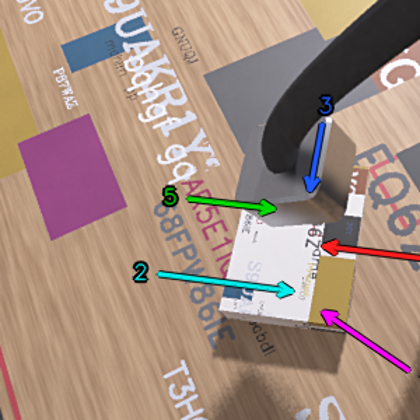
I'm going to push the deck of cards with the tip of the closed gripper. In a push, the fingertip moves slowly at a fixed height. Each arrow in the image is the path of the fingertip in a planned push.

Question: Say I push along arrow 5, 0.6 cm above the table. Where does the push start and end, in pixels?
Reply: From [189, 198] to [273, 208]

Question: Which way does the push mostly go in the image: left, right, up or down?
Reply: right

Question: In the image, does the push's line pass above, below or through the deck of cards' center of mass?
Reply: Above it

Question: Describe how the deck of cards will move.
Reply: It slides, and turns clockwise by about 15° (seen from above).
